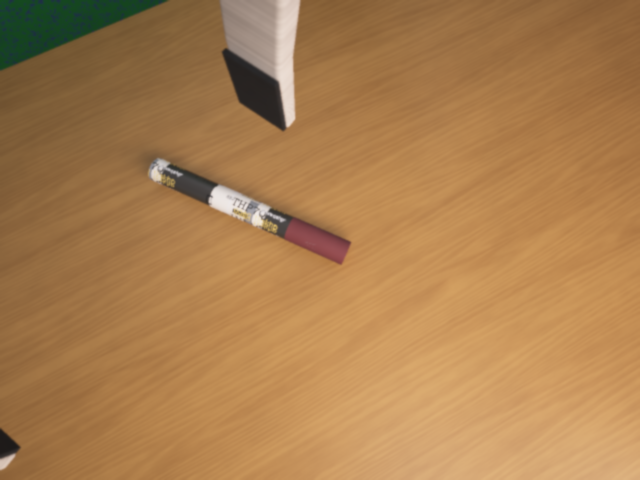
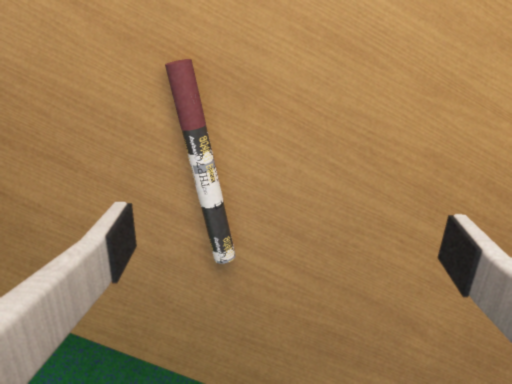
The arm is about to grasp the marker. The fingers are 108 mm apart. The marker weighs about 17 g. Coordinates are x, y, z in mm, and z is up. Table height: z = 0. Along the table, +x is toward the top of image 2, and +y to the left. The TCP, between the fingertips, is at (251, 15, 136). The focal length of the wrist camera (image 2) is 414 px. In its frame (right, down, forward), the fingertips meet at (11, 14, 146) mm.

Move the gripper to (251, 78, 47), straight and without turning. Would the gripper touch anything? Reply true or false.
false

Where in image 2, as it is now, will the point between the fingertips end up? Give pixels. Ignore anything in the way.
(166, 146)

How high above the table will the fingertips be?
47 mm

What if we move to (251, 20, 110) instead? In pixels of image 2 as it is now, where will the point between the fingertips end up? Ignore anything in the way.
(271, 198)

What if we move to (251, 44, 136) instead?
(205, 229)

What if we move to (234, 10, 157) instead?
(303, 307)

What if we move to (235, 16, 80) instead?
(279, 200)

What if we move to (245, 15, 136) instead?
(287, 244)

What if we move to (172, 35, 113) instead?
(238, 347)

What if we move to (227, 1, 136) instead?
(321, 287)

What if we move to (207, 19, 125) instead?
(274, 306)
